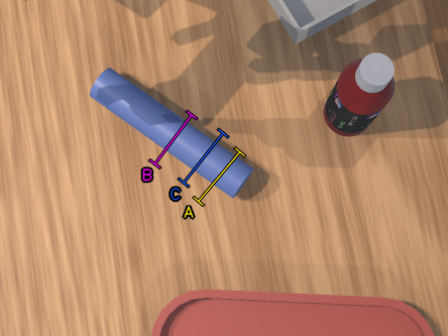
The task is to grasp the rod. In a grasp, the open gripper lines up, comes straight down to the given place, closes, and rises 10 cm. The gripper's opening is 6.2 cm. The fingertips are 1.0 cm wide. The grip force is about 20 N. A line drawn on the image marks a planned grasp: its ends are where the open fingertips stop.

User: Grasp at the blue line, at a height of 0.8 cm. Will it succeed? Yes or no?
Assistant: Yes
